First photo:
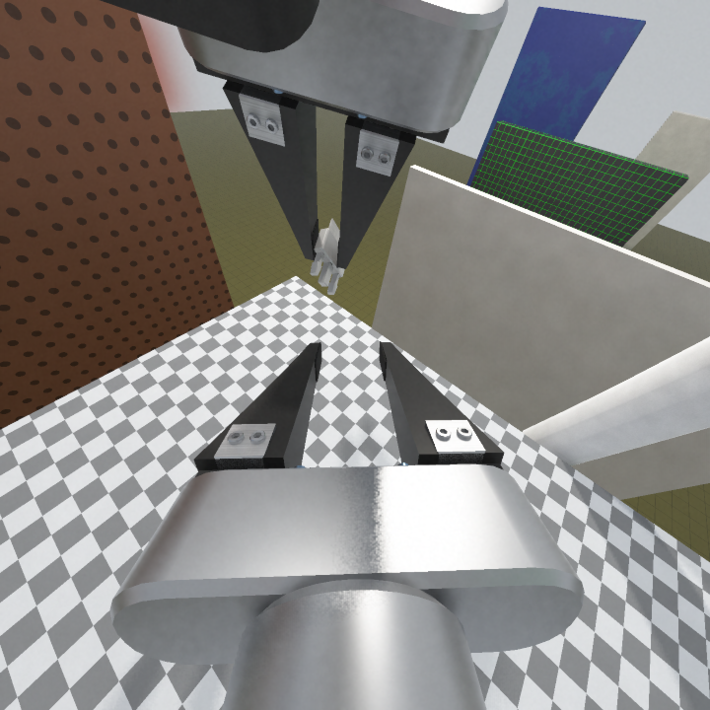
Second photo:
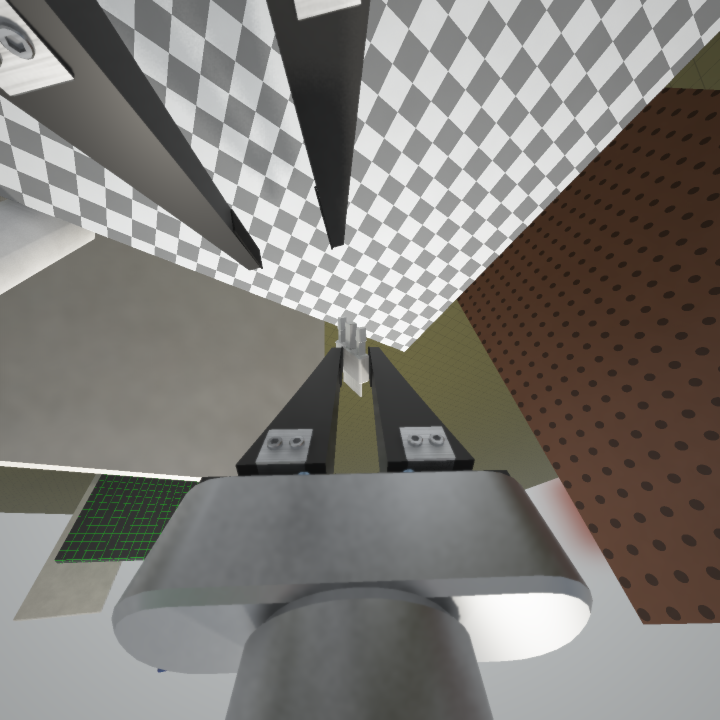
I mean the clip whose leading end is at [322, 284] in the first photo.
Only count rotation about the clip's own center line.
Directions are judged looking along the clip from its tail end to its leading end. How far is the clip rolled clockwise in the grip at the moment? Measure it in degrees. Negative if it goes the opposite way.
30
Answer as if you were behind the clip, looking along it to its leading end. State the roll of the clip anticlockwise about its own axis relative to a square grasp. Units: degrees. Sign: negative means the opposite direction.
-30
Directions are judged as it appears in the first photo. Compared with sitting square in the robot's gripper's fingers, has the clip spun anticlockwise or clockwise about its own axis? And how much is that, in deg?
anticlockwise, 30°
